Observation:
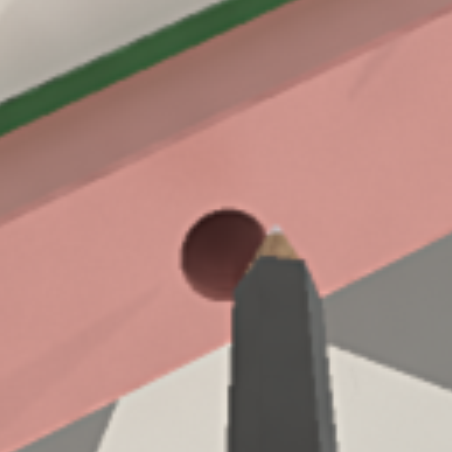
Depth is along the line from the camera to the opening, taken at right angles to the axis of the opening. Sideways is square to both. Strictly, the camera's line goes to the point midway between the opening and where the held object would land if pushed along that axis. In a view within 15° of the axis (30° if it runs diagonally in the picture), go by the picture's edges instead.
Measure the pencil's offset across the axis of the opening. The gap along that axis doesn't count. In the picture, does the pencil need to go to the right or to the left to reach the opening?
It needs to go to the left.
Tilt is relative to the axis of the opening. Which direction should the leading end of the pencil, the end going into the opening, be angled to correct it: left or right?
left
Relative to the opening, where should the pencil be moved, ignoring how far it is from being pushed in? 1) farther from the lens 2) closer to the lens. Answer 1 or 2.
1
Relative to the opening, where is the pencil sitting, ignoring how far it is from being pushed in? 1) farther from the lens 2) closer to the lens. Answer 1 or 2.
2
